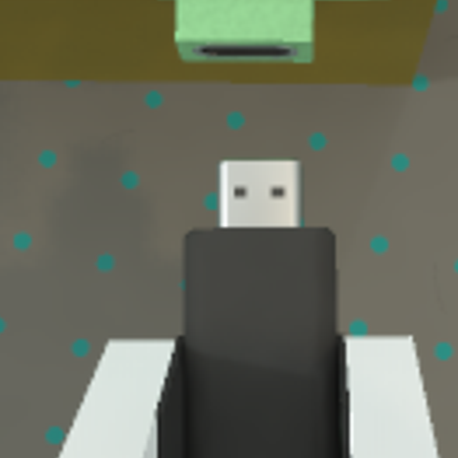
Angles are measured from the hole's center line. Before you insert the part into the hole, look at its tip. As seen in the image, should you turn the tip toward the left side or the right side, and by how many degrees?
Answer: The right side, 2 degrees

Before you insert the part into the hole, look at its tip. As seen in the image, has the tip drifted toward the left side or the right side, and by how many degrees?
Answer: The left side, 2 degrees

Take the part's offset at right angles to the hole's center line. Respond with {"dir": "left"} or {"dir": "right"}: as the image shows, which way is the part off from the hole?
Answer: {"dir": "right"}

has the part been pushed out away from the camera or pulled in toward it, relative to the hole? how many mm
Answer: pushed out away from the camera, 3.6 mm
